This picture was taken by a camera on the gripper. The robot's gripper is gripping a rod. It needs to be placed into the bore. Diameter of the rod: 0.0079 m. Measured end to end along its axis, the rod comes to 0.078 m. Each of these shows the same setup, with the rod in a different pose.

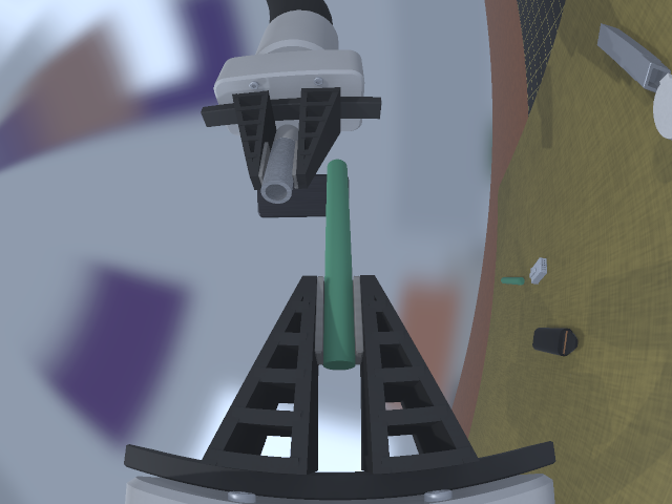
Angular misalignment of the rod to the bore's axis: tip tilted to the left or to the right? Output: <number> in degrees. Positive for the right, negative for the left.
0
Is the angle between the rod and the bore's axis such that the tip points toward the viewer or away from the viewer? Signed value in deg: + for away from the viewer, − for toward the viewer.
1
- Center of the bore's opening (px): (276, 192)
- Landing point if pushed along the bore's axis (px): (337, 166)

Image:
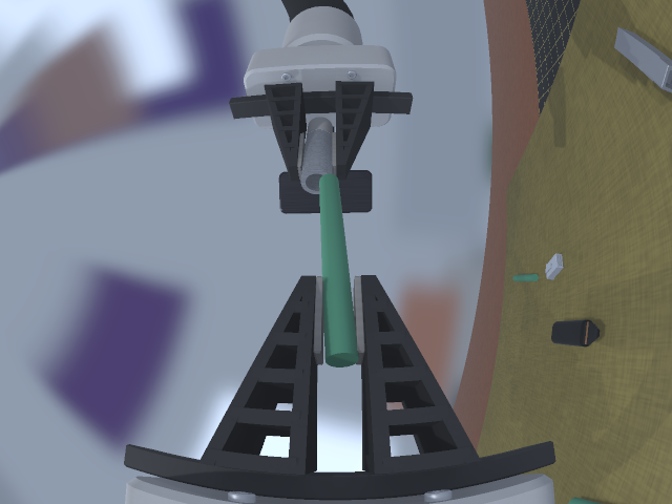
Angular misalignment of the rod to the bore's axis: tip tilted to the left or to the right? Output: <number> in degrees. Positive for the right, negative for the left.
-2
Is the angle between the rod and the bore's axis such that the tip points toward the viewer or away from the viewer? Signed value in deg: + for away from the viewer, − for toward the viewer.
8
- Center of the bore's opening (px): (316, 182)
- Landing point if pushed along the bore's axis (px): (329, 177)

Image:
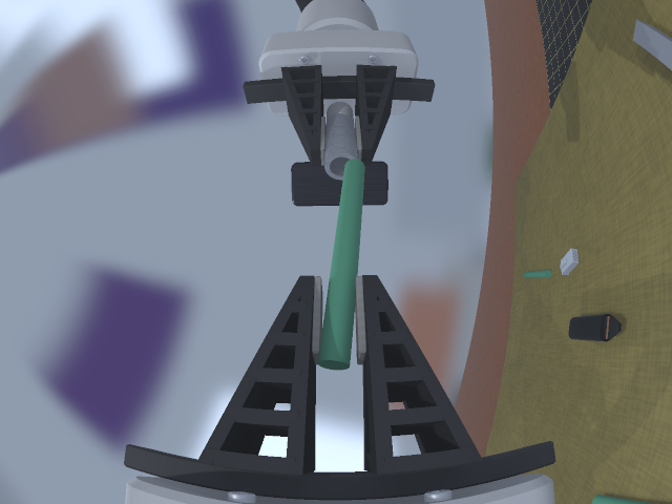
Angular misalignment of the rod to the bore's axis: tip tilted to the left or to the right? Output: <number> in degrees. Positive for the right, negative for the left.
6
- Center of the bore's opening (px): (341, 166)
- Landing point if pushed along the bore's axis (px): (354, 166)

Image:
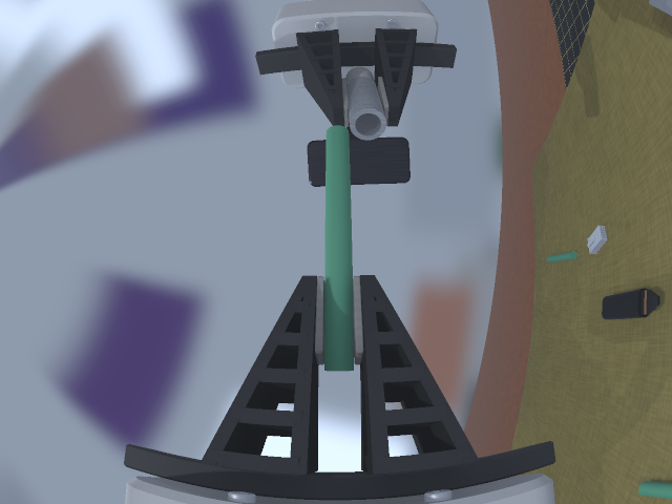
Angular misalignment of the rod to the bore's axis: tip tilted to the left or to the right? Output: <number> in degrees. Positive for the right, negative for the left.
2
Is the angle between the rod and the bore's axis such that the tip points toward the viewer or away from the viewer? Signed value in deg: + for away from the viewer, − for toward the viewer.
-19
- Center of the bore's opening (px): (368, 124)
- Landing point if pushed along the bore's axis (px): (337, 127)

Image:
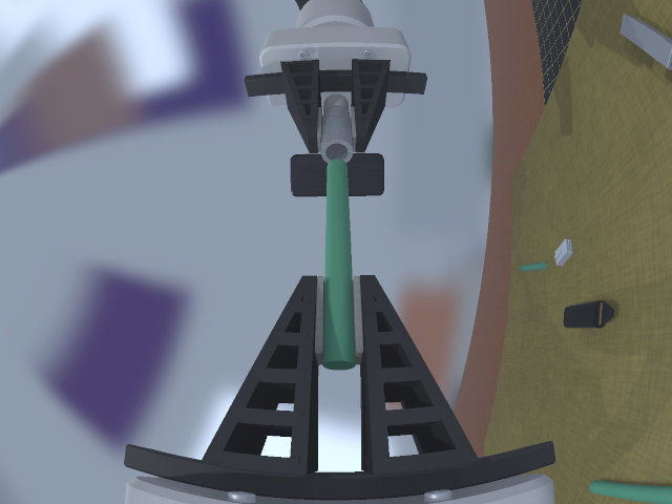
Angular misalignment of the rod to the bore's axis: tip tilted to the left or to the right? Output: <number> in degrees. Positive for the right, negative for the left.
0
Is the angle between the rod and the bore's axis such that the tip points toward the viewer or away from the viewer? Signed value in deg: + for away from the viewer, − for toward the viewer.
0
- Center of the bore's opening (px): (337, 152)
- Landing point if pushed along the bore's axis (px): (337, 152)
